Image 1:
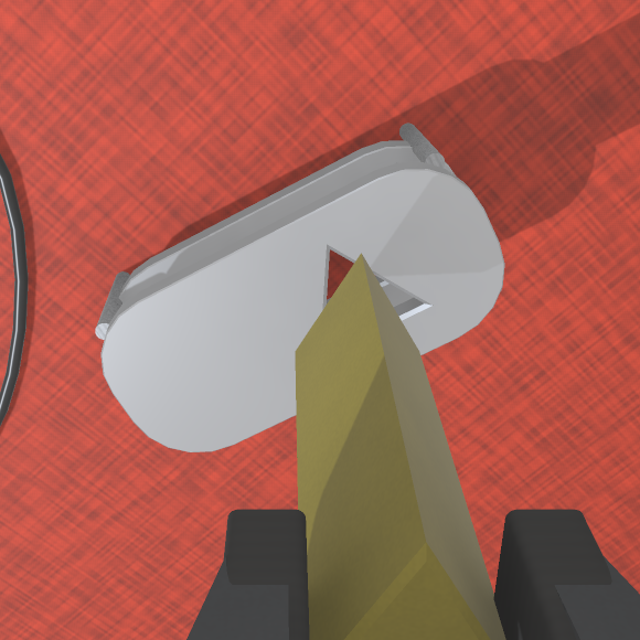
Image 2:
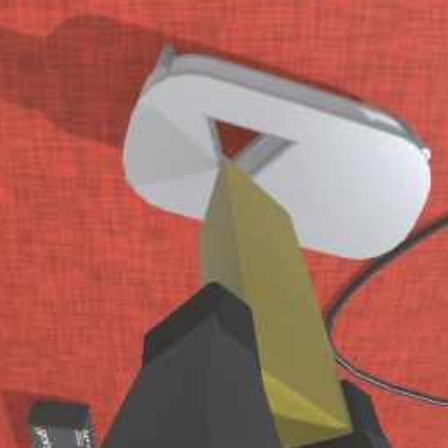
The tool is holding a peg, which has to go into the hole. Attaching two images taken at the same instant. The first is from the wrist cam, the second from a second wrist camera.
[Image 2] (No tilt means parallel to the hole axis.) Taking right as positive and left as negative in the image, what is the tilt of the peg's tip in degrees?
-3°
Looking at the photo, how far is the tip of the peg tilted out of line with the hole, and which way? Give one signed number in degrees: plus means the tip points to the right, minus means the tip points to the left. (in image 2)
-3°
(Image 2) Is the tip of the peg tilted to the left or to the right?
The tip is tilted to the left.
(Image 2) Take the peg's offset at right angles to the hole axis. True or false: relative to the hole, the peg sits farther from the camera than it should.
True
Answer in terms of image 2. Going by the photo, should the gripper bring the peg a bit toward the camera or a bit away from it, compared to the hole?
A bit toward the camera, 6.8 mm.
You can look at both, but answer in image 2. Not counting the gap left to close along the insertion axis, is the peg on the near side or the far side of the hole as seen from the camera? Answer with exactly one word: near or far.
far
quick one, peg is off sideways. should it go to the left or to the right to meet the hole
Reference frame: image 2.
to the right
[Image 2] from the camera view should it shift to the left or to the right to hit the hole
to the right
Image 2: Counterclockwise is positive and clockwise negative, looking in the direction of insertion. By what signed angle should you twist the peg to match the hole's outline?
+28°
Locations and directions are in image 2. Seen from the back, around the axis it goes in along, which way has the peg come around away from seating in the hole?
Clockwise
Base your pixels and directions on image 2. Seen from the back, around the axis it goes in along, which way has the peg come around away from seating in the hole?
Clockwise
